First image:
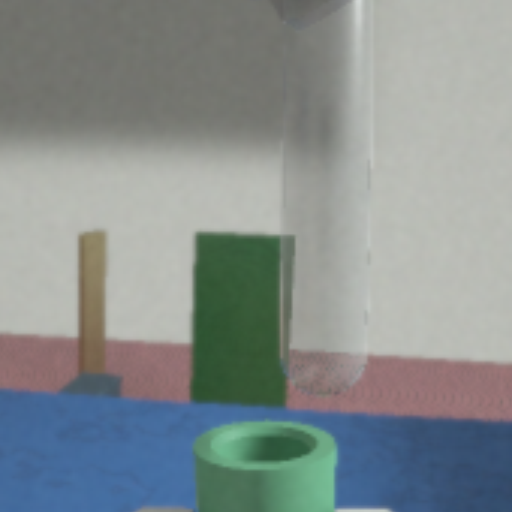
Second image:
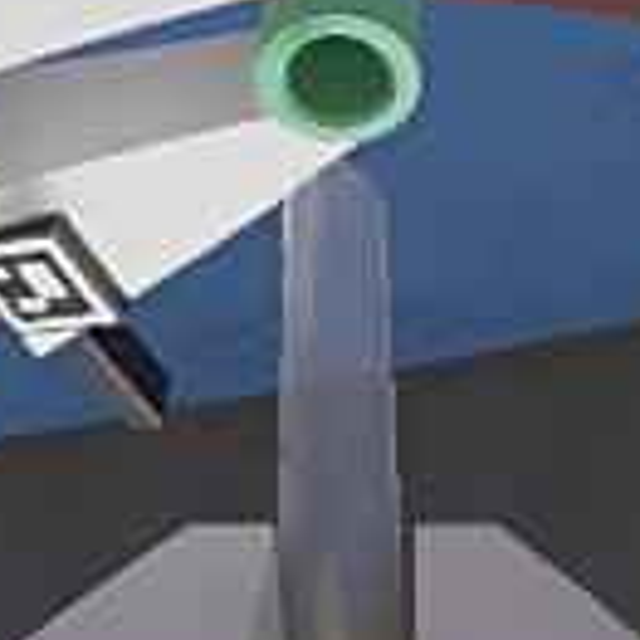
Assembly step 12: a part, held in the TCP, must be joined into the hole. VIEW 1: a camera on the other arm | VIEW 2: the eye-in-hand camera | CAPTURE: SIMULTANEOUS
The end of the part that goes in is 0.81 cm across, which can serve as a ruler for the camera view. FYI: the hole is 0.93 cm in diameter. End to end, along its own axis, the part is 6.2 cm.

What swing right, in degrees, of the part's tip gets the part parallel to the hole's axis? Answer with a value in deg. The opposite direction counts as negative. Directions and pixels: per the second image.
2.5
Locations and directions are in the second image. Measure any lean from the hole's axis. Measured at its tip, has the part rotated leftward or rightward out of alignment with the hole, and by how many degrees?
Leftward, 2.5°
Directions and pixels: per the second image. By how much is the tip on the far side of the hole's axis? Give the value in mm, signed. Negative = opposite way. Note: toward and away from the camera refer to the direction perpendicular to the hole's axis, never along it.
6.1
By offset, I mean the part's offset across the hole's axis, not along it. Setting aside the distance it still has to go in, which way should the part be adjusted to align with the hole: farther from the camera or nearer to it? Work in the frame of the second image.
Nearer
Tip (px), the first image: (322, 394)
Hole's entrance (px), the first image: (264, 443)
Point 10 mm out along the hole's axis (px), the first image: (262, 345)
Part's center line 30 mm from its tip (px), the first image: (327, 74)
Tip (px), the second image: (334, 178)
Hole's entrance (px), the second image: (337, 82)
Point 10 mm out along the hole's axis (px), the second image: (332, 160)
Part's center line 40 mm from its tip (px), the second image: (340, 611)
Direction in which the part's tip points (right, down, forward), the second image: [-0.04, -0.73, 0.68]
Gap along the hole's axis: 5.7 mm
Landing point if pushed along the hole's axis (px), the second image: (337, 135)
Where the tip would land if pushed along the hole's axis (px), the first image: (322, 450)
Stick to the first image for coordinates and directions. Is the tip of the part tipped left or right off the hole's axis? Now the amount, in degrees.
Left, 0.9°
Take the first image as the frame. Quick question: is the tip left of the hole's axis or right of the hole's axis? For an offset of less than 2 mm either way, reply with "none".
Right
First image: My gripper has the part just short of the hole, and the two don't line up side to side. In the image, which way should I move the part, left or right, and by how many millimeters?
Left, 5.7 mm
